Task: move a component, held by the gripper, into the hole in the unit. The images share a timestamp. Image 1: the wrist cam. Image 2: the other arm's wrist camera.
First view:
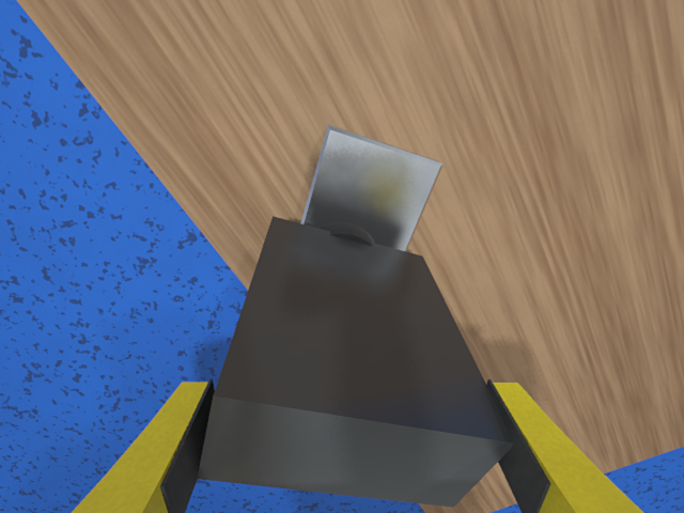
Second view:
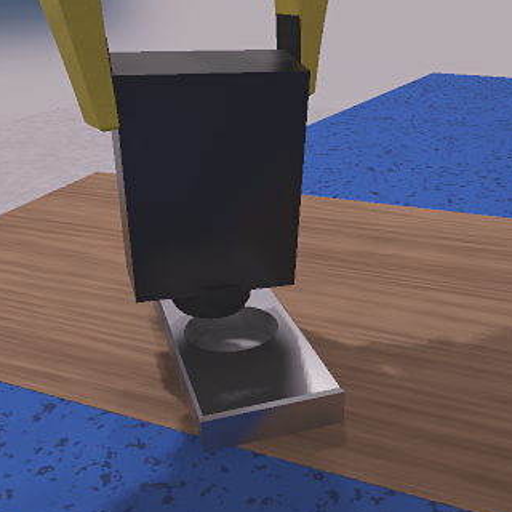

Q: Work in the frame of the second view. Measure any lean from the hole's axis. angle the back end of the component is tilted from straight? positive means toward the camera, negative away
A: +5°
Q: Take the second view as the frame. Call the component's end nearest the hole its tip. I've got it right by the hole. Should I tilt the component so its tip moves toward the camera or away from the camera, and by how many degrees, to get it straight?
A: Tip toward the camera, 5°
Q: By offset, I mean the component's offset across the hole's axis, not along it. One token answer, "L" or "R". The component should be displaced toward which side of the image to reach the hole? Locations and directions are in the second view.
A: R
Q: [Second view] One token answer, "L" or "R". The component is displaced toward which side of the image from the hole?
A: L
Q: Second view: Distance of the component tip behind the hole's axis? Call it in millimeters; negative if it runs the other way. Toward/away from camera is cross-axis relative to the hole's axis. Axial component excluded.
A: 11.1
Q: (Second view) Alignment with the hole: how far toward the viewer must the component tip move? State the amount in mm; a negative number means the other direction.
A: 11.1
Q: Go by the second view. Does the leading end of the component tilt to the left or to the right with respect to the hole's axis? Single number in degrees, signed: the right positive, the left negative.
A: -4
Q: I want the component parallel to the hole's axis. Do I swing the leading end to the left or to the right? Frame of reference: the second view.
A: Right
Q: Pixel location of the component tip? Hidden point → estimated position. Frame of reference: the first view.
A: (339, 253)
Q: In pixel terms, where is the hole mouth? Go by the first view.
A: (340, 274)
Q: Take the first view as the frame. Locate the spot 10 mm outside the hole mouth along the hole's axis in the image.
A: (341, 286)
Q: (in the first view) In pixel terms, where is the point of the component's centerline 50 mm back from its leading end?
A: (346, 345)
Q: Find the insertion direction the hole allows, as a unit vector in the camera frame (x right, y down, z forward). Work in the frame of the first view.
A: [-0.02, -0.40, 0.92]
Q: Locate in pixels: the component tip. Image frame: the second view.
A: (210, 298)
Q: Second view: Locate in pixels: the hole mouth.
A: (231, 327)
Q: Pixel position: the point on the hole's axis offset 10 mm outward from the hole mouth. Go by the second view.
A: (229, 302)
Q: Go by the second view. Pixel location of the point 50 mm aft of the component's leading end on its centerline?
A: (207, 164)
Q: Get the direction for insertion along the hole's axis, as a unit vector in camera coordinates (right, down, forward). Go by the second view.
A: [0.04, 0.81, 0.58]
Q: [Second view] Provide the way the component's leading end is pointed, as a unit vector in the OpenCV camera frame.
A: [-0.05, 0.76, 0.65]
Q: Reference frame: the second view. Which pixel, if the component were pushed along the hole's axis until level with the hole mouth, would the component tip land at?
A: (211, 314)
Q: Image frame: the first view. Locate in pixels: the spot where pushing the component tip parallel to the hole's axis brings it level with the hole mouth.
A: (339, 247)
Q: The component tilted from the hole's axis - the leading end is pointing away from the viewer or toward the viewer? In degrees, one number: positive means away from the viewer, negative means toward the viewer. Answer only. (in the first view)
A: -7
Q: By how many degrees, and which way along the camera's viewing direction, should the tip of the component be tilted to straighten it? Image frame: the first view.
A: 7° away from the camera
